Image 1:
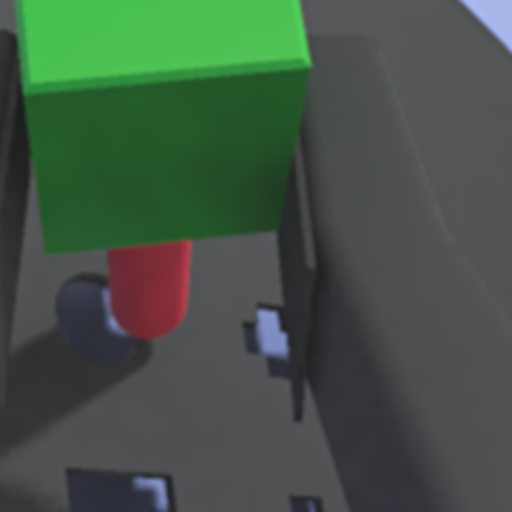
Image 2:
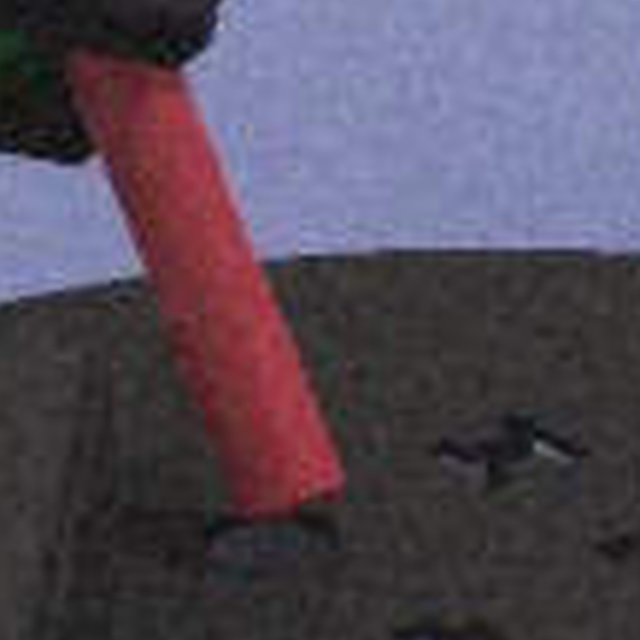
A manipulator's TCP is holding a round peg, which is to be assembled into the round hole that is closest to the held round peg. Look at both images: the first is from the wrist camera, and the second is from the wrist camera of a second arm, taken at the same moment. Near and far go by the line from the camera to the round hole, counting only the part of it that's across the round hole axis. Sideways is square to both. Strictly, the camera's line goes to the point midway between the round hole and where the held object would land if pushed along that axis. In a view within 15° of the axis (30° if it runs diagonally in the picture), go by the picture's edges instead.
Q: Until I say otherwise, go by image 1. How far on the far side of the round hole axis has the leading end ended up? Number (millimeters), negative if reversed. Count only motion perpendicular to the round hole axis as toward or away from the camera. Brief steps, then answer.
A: Image 1: leading end at (147, 304), round hole at (100, 319)
Image 2: leading end at (299, 510), round hole at (265, 534)
Let g be the gap along the axis, d the offset away from image 1's camera, and s the offset downward in image 1
s ≈ 1.9 mm
In image 1 it looks 4.6 mm out along the axis: 0.64 g + 0.77 d - 0.01 s = 4.6
In image 2 it looks 1.5 mm out along the axis: 0.89 g - 0.15 d - 0.42 s = 1.5
Solving: g = 3.2 mm, d = 3.4 mm
=> 3.4
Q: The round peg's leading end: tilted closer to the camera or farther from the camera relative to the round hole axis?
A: farther
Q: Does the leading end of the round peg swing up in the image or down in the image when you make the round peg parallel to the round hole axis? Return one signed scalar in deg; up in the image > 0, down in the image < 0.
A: 17
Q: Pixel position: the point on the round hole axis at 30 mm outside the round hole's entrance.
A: (266, 181)
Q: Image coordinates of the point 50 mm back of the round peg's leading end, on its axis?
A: (150, 54)
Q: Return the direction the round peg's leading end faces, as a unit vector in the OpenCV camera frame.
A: [-0.04, 0.45, 0.89]
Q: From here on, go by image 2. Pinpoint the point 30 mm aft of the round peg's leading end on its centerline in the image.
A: (142, 117)
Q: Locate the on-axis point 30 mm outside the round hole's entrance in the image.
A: (237, 139)
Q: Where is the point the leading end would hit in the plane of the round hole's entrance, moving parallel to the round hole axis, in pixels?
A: (301, 549)
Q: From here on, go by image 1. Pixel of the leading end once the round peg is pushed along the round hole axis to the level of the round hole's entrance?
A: (132, 317)
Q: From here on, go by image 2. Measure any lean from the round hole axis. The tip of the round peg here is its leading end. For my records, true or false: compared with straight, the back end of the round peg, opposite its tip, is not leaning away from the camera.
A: False
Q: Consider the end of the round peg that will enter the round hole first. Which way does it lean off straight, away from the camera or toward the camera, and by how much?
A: Toward the camera, 26°
